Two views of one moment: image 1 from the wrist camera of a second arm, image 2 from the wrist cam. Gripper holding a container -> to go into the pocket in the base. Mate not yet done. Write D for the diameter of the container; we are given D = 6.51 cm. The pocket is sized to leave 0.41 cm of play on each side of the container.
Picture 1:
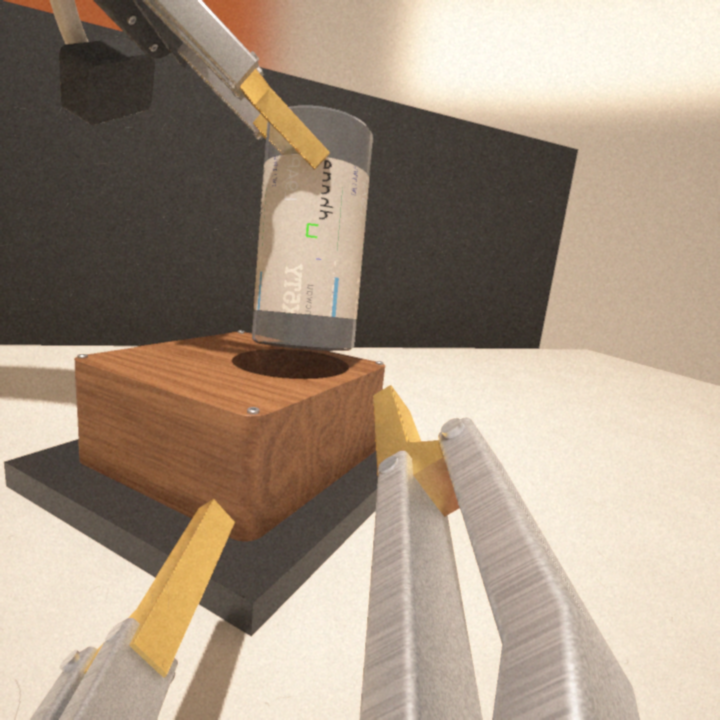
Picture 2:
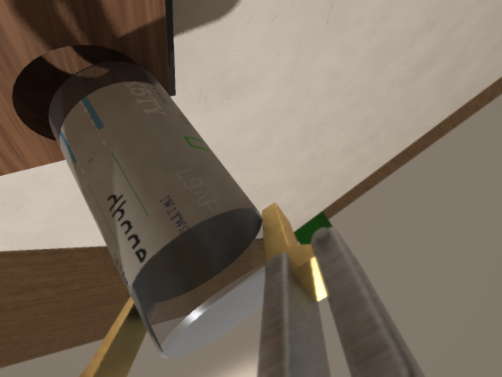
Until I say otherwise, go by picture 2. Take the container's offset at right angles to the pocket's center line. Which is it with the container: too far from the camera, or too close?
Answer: Too far from the camera, 1.8 mm.

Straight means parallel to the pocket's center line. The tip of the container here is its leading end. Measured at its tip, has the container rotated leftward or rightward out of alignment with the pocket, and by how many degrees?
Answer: Leftward, 8°

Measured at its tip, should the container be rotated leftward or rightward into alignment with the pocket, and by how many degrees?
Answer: Rightward, 8°

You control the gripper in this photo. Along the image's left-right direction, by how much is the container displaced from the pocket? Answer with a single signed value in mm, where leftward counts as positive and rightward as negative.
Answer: -9.5 mm

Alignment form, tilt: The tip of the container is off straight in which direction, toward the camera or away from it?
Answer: The tip is off straight by 4° away from the camera.

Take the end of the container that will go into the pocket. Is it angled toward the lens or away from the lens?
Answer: Away from the lens
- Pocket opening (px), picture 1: (291, 362)
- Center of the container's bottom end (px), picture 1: (303, 345)
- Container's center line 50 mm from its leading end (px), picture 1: (309, 267)
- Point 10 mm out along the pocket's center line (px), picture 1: (292, 347)
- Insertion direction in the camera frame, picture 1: [-0.10, 0.97, 0.23]
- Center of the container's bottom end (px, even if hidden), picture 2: (110, 110)
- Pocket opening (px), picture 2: (88, 100)
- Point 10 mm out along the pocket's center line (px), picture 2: (92, 112)
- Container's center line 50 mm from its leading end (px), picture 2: (146, 169)
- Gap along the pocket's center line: 9.7 mm
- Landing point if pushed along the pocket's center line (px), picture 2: (106, 99)
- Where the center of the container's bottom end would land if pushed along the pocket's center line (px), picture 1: (302, 360)

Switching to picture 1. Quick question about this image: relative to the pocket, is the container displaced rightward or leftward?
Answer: It's displaced rightward.

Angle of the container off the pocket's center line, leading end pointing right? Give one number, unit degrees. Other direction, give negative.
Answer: -1
